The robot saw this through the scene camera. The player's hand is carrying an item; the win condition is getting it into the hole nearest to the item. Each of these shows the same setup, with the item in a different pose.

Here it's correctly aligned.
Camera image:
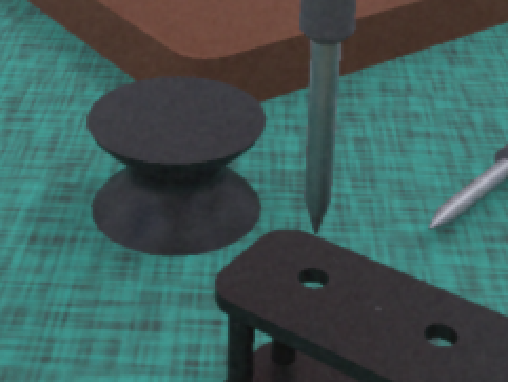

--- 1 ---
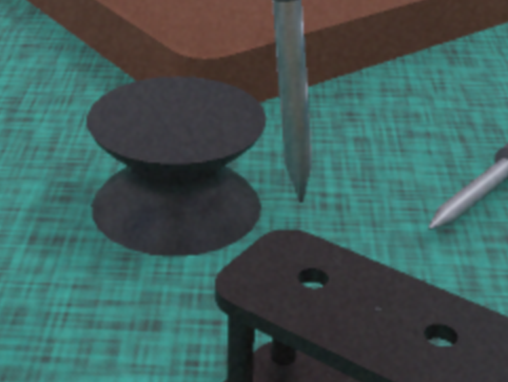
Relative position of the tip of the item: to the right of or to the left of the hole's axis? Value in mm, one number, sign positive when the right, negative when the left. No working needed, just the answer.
-3
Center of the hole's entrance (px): (313, 277)

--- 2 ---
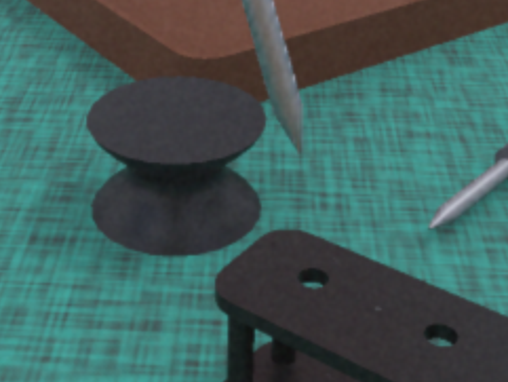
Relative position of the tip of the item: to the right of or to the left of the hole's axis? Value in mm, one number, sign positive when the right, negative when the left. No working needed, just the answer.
-3
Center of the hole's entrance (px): (313, 277)

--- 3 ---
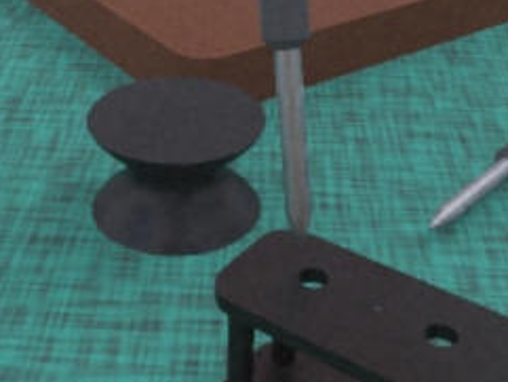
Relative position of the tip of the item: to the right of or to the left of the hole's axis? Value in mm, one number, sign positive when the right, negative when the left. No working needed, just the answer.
-2
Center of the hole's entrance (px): (313, 277)

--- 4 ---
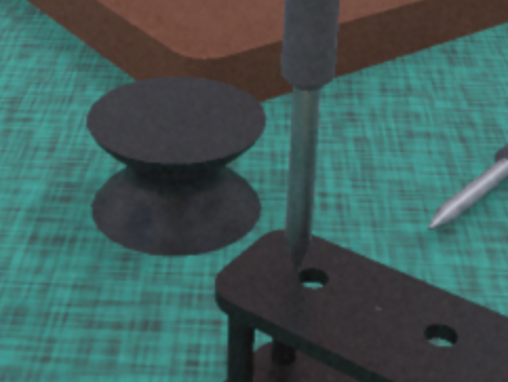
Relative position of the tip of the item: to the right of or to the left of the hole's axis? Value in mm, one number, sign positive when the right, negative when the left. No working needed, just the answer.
-3
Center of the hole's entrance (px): (313, 277)

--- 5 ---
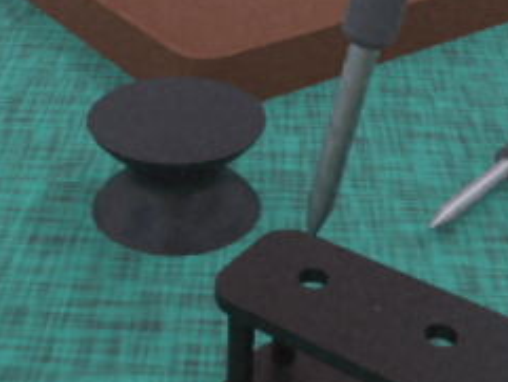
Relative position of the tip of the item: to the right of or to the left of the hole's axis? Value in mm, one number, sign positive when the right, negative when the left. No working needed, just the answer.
-1
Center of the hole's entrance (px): (313, 277)
